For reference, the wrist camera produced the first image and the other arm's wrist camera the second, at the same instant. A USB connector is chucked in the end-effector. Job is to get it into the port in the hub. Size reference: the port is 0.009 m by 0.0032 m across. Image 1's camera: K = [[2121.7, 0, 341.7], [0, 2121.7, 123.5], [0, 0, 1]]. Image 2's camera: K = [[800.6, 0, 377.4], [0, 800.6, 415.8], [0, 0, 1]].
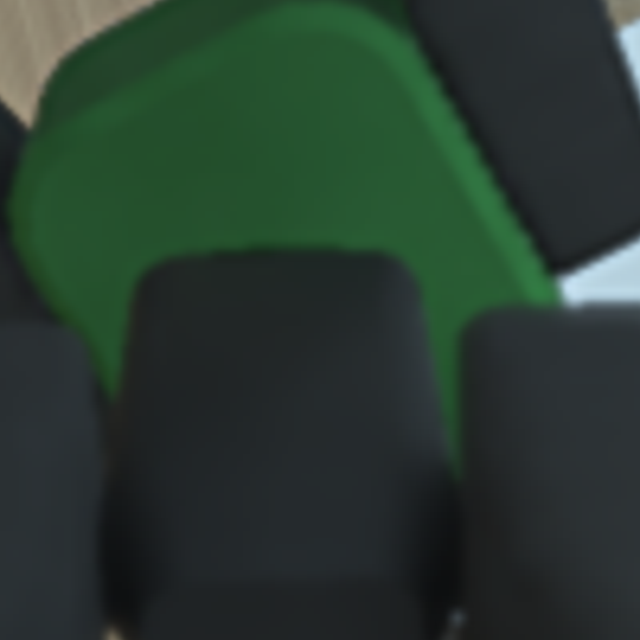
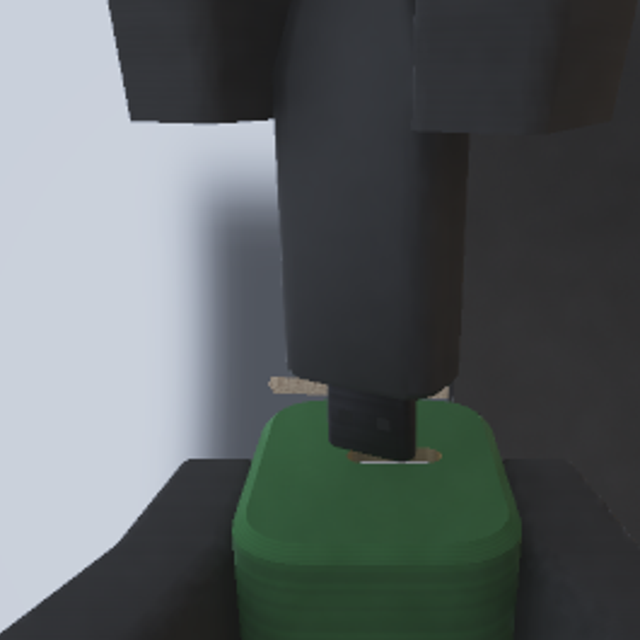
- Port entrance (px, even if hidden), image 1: [289, 340]
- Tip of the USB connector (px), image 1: [275, 267]
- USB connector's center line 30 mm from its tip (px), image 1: [281, 563]
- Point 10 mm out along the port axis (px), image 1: [293, 425]
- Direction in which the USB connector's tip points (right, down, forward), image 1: [-0.04, -0.32, 0.95]
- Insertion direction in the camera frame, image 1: [-0.04, -0.33, 0.94]
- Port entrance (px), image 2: [394, 455]
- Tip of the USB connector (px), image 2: [371, 449]
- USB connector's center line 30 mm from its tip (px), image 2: [370, 75]
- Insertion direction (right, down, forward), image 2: [0.00, 0.92, 0.39]
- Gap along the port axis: 3.1 mm
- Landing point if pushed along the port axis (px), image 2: [371, 481]
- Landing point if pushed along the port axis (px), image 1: [274, 244]

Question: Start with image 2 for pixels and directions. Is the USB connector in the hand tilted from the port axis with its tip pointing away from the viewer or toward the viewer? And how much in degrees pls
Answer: Away, 0.7 deg

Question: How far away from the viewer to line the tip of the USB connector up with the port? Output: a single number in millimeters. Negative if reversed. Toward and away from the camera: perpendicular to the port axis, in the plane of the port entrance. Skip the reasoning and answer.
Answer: 5.3

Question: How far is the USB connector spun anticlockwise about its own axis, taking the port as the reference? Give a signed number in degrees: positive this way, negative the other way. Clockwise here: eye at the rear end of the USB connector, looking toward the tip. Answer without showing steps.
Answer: -27.9

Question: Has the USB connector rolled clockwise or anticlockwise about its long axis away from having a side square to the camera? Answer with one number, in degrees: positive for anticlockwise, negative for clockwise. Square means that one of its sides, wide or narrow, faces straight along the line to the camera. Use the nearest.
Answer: -28.4

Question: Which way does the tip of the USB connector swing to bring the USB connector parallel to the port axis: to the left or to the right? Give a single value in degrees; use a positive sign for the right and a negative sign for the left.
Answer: 0.1

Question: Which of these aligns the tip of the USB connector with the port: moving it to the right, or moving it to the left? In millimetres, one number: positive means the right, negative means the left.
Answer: 2.1

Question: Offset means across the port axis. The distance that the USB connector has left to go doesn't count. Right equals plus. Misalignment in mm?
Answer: -2.1 mm
